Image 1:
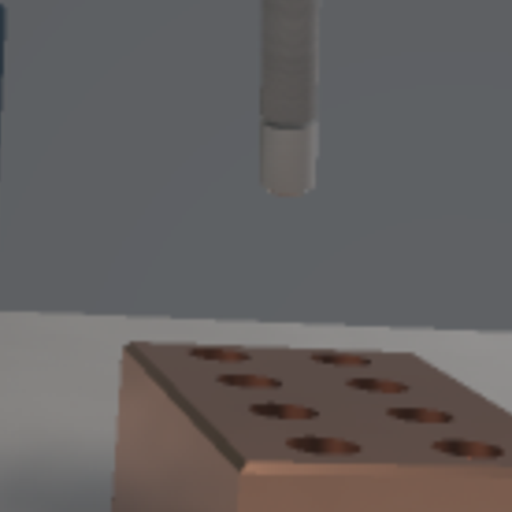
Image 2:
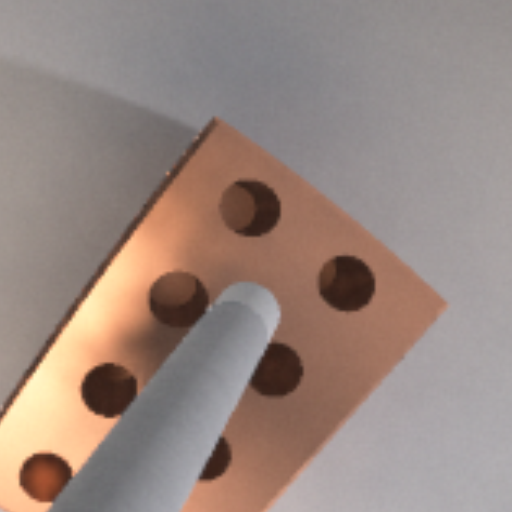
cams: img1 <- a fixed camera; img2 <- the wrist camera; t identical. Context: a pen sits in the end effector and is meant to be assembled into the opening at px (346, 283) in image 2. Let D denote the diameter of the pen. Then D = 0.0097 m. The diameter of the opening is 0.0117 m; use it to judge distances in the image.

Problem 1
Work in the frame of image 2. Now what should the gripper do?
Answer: Tilt the pen's tail end 16° right and 10° up in the image, pivoting on its leading end. Move the pen 23.3 mm right and 4.2 mm up in the image. Then push it straight in.
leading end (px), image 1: (287,187)
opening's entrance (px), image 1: (340,359)
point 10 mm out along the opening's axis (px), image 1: (345,307)
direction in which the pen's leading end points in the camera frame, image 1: [-0.06, 0.85, 0.52]
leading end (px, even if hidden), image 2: (249,309)
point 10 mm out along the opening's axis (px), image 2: (359,289)
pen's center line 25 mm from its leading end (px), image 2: (216,359)
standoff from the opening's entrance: 33.3 mm
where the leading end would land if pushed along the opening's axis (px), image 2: (226,288)
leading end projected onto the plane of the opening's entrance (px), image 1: (272,373)
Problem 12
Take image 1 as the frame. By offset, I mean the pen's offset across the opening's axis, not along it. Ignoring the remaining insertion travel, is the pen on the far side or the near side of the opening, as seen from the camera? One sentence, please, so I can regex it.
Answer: It is on the near side.
